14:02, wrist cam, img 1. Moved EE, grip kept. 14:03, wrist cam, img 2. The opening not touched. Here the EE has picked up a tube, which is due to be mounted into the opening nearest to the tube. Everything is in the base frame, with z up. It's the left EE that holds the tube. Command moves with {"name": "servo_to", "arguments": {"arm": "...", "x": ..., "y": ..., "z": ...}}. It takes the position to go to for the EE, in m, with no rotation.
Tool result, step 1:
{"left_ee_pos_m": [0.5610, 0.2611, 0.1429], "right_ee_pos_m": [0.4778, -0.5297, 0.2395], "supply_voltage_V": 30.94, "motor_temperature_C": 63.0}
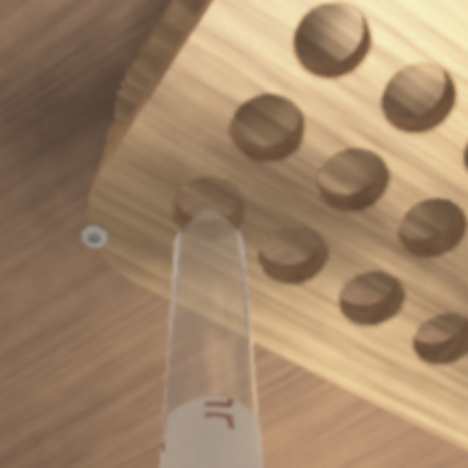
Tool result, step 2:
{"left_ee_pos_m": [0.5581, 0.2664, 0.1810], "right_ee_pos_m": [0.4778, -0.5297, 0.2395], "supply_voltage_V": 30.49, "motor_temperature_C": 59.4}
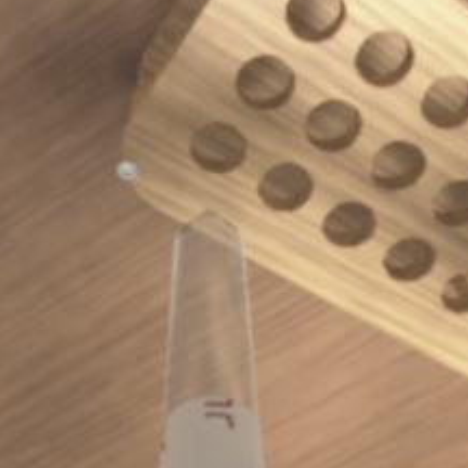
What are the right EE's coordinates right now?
[0.4778, -0.5297, 0.2395]
